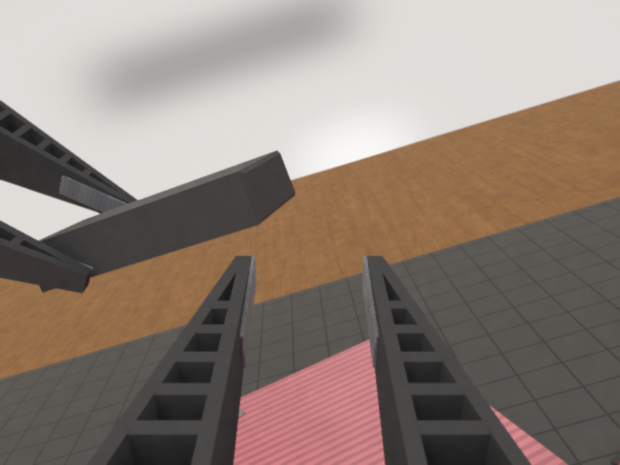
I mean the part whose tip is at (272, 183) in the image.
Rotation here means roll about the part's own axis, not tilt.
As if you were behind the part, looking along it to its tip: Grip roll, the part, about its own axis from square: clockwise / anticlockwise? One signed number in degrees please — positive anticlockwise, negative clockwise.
16

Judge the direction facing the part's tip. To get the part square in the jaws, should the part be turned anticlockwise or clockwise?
Anticlockwise

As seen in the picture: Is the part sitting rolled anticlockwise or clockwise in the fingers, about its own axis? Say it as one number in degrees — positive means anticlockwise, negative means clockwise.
-16

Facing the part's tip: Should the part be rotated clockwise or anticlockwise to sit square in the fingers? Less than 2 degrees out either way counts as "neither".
Anticlockwise
